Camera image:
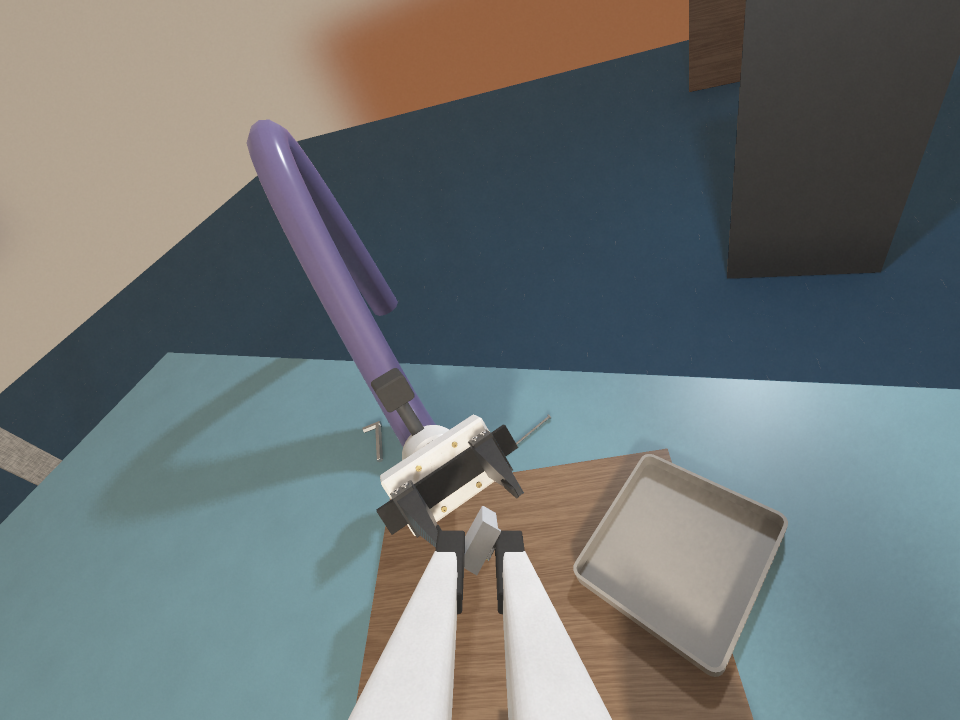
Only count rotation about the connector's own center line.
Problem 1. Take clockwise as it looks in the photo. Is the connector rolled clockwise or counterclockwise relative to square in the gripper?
clockwise
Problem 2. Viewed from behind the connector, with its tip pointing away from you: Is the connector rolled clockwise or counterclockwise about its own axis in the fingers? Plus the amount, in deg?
clockwise, 29.6 deg
